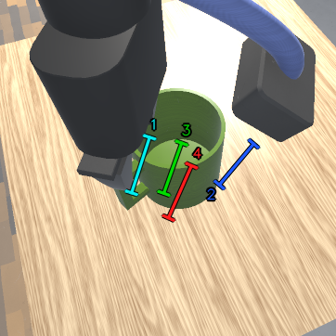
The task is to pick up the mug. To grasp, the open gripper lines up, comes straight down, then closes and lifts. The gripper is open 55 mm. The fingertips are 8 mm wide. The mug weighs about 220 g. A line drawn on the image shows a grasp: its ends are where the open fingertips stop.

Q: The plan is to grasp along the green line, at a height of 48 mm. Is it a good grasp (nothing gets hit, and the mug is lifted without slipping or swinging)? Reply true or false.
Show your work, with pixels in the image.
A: Open fingertips: [163, 193] and [181, 143]
Way in: clear.
The fingers overlap it by 33 mm from their tips.
Width at the pads: 4 mm
Once gripped, the pads press on it head-on.
Weight: about 220 g
Center of mass: [173, 158], 37 mm horizontally from the middle of where it's gripped
The pads can hold that.
Answer: true
